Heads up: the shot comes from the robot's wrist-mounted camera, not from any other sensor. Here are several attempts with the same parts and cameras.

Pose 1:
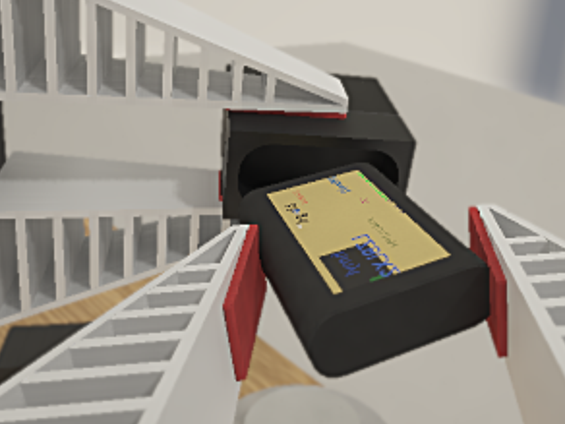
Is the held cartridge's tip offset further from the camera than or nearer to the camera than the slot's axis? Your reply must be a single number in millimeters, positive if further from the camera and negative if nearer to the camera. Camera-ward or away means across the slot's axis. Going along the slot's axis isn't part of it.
+1

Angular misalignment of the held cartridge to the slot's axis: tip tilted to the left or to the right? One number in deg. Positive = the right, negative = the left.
-12

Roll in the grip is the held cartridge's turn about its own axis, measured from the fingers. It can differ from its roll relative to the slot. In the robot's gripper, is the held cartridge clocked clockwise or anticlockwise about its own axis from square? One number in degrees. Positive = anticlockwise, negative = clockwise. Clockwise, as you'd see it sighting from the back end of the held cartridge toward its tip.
+2

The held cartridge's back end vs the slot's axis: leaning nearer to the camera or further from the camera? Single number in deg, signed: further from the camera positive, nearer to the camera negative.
-4

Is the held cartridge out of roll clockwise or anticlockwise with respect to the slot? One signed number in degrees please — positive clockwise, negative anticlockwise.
-14

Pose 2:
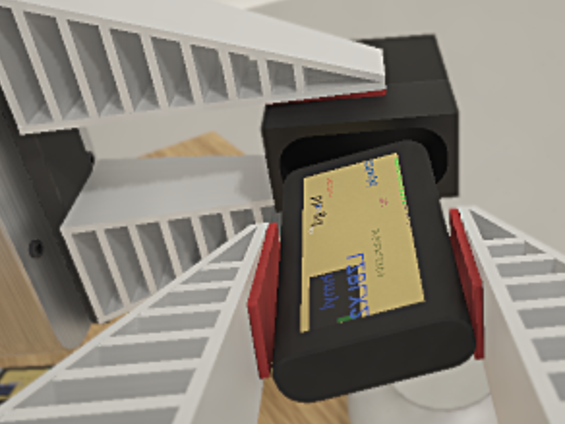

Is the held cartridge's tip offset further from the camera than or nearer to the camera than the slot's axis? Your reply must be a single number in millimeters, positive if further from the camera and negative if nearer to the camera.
+2

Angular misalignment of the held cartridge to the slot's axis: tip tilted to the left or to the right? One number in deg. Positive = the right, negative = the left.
-2

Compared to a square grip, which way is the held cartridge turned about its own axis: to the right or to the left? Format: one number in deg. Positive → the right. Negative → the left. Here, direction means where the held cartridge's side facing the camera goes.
-12

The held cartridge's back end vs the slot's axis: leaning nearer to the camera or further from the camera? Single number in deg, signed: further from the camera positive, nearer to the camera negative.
+1

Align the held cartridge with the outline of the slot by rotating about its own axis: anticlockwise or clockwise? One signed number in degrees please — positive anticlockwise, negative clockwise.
-12

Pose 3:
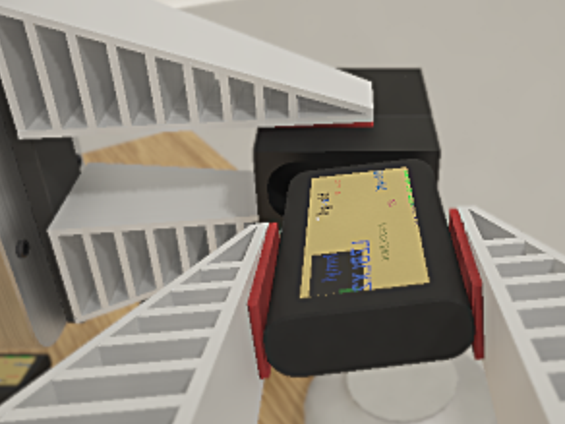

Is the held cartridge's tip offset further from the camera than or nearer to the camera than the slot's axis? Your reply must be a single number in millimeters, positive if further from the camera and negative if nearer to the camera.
-5

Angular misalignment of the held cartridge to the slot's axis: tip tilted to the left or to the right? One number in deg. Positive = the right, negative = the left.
0

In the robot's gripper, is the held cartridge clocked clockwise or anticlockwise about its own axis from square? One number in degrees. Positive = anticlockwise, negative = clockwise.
+2

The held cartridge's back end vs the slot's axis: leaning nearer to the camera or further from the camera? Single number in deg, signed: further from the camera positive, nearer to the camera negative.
-8

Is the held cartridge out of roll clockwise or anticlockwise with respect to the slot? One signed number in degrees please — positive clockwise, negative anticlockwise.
-7

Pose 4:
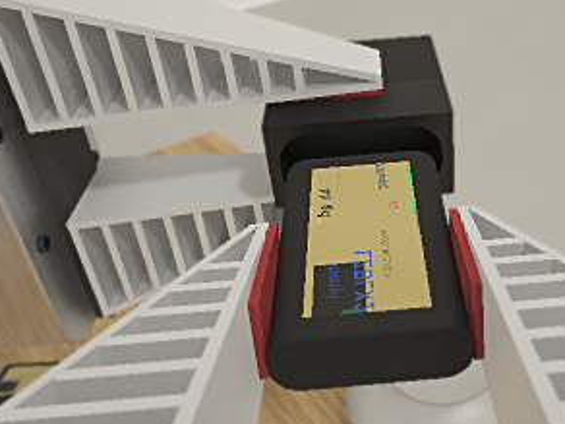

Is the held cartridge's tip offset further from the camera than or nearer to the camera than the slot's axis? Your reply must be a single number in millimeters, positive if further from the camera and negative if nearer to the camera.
0

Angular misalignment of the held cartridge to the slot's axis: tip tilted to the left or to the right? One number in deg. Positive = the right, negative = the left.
0

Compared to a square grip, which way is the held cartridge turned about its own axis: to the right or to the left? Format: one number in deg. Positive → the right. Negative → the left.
0

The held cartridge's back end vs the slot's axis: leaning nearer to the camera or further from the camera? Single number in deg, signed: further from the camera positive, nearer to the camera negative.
0

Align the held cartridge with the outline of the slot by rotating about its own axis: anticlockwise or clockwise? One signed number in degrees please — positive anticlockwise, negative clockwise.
0

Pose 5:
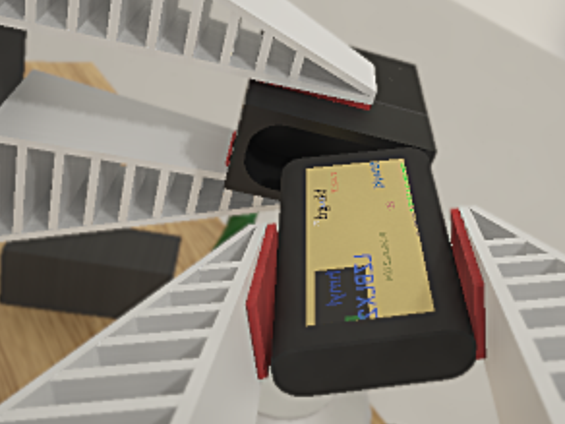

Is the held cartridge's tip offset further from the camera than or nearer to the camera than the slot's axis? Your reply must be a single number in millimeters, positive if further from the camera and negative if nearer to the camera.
+1

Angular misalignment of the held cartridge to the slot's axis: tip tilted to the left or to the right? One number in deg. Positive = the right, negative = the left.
-2

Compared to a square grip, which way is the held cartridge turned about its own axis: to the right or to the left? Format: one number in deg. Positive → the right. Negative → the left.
0

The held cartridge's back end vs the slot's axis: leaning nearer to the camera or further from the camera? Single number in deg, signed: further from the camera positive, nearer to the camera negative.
+2

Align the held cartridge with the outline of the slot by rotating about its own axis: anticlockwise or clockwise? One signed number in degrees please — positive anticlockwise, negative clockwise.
-22

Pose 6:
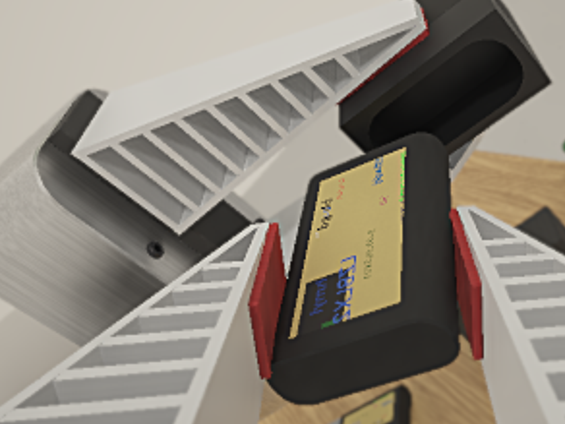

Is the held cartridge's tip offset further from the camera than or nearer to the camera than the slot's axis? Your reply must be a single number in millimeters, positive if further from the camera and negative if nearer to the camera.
+11

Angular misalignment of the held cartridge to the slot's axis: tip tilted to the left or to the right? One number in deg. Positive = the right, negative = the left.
+6

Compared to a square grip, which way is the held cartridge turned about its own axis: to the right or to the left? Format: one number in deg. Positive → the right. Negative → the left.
-25

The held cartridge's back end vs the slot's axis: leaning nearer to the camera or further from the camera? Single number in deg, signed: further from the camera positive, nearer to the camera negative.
+2

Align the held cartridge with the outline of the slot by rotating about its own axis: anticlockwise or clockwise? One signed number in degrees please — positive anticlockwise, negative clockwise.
+11

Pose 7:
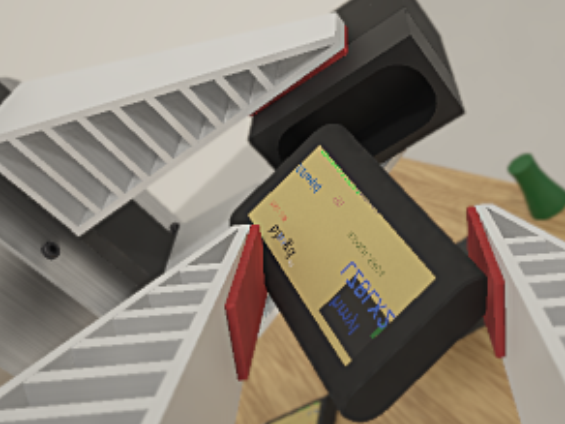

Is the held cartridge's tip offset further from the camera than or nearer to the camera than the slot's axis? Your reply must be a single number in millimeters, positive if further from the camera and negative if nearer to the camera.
+12

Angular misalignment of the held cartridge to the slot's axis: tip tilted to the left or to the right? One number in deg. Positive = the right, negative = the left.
-28

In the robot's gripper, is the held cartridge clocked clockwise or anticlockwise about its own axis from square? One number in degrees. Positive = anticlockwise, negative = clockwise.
+30

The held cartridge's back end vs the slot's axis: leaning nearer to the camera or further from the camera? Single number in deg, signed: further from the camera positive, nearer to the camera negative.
+2

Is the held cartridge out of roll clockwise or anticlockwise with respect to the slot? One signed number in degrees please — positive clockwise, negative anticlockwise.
-1

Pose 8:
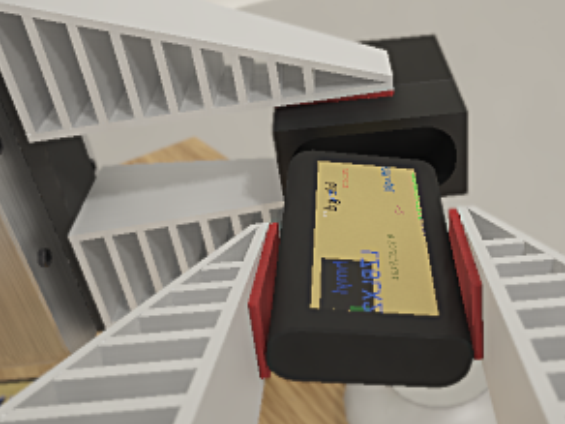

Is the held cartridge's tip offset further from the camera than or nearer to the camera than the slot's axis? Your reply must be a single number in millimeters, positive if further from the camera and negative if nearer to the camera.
+1

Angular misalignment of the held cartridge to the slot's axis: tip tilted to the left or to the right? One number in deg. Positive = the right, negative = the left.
+2

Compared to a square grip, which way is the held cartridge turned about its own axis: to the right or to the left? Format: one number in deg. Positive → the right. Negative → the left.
+12

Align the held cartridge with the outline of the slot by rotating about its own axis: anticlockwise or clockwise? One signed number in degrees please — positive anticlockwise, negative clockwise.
+12
